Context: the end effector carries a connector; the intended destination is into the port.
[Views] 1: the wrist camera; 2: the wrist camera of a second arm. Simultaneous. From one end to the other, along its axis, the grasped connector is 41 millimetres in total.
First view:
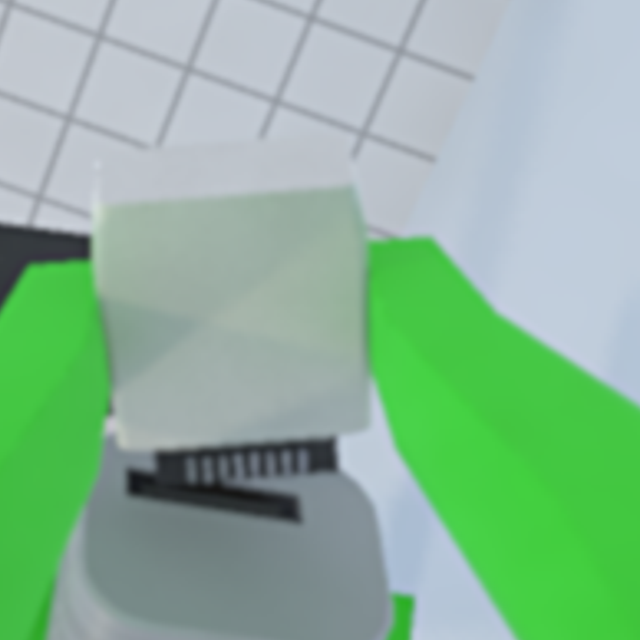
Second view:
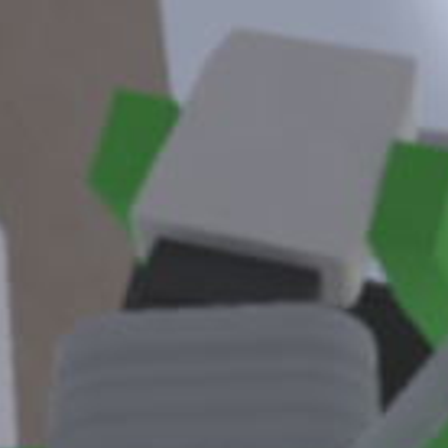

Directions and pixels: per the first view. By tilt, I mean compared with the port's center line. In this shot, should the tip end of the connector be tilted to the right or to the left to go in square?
It should be tilted to the left.
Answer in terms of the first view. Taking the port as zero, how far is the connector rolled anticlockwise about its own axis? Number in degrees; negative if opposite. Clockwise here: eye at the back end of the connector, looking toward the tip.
0
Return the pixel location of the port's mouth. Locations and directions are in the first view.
[214, 495]
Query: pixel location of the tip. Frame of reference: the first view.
[247, 467]
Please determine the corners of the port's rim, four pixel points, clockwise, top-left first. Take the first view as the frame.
[125, 466], [300, 494], [303, 524], [125, 496]
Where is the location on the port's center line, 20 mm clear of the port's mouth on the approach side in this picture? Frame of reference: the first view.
[264, 367]
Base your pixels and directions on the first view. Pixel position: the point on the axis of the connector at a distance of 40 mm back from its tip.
[224, 172]
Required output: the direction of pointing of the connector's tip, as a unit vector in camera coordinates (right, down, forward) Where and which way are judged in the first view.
[0.07, 0.83, 0.55]
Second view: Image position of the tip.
[215, 318]
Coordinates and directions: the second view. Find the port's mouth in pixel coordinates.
[235, 354]
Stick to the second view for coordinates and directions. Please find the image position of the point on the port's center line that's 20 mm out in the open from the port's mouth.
[236, 217]
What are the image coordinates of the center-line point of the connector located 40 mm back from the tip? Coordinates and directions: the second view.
[323, 70]
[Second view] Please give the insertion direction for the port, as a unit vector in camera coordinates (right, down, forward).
[-0.03, 0.77, -0.64]
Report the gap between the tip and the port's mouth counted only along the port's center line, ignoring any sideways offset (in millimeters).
5.3 mm
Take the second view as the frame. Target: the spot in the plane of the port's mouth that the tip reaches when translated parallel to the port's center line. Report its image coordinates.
[214, 356]
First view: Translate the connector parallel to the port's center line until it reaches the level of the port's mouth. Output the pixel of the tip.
[234, 499]
